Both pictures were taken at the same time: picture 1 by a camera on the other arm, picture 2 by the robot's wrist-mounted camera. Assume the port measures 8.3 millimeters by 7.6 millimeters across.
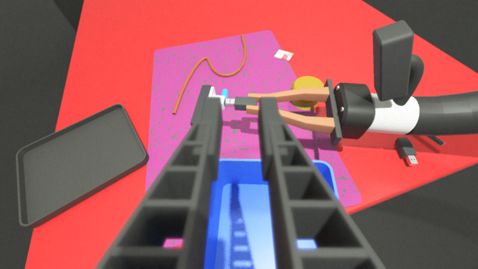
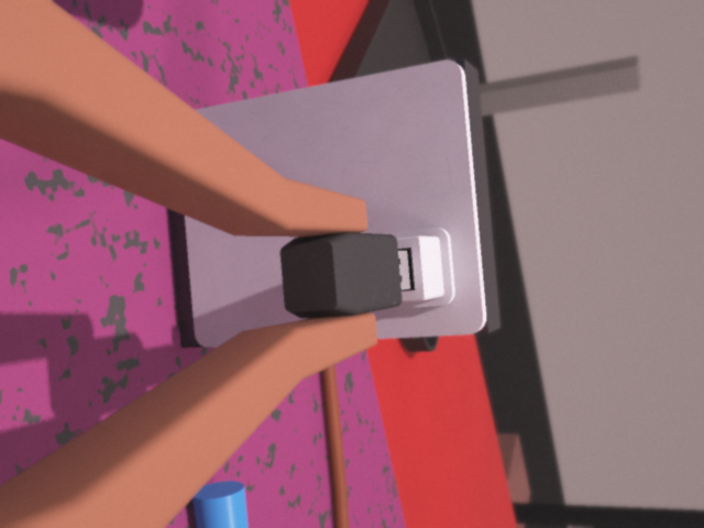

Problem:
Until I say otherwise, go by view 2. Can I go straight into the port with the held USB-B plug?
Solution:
Yes. It's lined up and straight, so guide it straight in.
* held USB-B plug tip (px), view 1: (225, 102)
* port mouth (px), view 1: (224, 102)
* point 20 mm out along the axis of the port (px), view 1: (240, 103)
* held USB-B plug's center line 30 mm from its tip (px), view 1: (249, 104)
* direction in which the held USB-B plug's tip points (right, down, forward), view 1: [-0.99, -0.07, 0.12]
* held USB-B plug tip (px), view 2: (392, 271)
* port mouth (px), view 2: (394, 270)
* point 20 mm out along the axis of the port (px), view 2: (358, 273)
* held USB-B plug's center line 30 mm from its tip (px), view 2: (332, 275)
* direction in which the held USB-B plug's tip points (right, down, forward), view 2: [0.40, -0.02, 0.91]
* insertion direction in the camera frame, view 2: [0.40, -0.03, 0.92]
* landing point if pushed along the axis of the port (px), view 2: (395, 270)
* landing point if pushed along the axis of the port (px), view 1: (224, 102)
